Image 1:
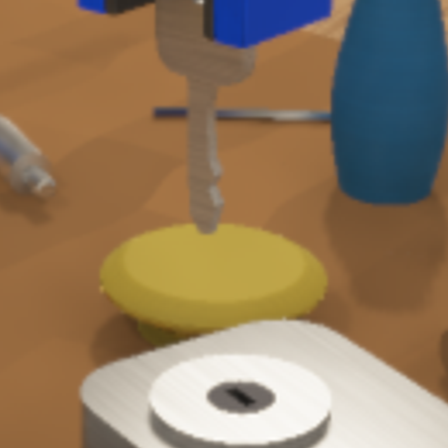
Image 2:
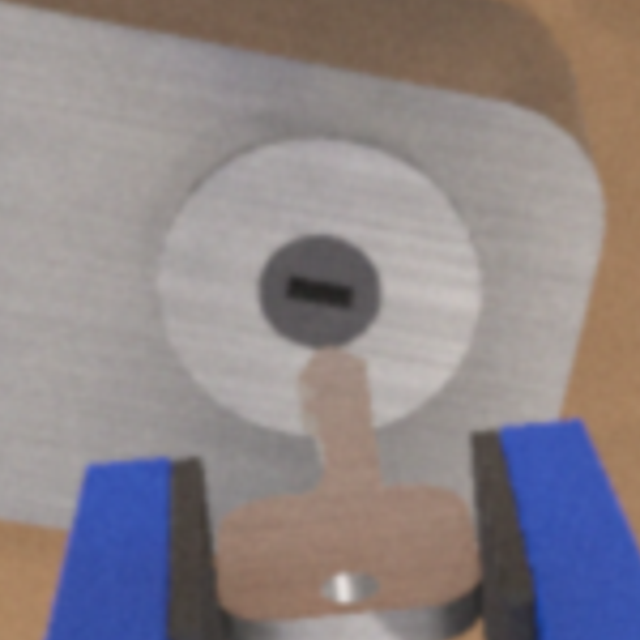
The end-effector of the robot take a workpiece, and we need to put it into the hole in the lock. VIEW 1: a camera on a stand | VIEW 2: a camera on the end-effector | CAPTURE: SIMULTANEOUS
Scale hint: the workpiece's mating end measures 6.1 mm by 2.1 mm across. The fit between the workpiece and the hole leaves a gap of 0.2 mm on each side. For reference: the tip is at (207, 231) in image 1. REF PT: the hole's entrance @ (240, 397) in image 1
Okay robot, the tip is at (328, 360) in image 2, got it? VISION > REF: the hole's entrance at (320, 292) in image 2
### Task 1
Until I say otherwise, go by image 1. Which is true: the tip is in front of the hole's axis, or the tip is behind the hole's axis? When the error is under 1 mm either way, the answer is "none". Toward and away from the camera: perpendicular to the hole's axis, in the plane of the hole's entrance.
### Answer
In front
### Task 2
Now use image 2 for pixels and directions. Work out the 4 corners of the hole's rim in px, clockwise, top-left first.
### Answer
(289, 274), (355, 287), (350, 310), (284, 298)
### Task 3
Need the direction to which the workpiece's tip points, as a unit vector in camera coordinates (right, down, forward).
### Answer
[-0.13, -0.48, 0.87]
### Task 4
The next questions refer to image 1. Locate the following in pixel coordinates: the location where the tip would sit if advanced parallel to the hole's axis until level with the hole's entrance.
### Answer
(202, 409)
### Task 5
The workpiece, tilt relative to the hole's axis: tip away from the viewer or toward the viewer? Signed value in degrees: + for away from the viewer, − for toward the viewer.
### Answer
-2
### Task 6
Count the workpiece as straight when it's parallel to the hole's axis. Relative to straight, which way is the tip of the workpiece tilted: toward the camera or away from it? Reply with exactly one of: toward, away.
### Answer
toward
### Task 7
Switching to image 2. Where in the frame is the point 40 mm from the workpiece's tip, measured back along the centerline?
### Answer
(351, 598)
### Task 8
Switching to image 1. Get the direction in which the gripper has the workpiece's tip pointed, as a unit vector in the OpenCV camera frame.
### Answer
[-0.01, 0.93, 0.37]
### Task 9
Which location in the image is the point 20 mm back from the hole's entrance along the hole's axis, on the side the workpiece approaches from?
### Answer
(245, 293)
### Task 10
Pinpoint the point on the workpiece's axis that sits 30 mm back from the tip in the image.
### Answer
(205, 57)
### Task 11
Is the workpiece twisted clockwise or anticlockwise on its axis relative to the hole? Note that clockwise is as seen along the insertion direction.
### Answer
Anticlockwise
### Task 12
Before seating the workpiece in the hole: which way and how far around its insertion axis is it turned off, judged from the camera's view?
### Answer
counterclockwise 15°
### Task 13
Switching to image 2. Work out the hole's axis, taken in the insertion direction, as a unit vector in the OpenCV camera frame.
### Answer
[-0.07, -0.48, 0.88]
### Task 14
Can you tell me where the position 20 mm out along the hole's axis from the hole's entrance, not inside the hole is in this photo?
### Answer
(315, 379)
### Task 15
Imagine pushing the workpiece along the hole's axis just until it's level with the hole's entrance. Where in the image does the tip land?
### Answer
(334, 215)
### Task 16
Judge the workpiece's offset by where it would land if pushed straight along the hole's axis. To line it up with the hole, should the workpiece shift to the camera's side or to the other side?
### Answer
the other side
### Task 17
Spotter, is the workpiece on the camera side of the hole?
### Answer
Yes
